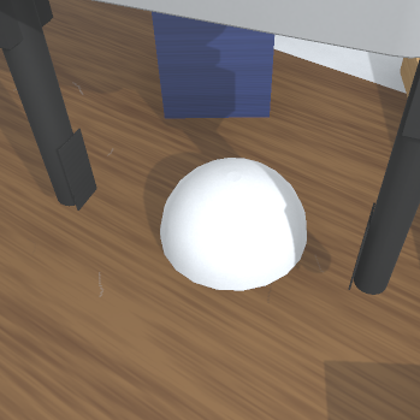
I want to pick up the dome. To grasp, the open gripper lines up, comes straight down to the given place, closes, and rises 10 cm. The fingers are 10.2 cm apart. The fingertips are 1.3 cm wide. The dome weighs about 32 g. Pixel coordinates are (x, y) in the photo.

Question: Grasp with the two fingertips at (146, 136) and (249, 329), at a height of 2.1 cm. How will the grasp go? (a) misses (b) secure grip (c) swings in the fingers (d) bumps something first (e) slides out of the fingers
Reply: e
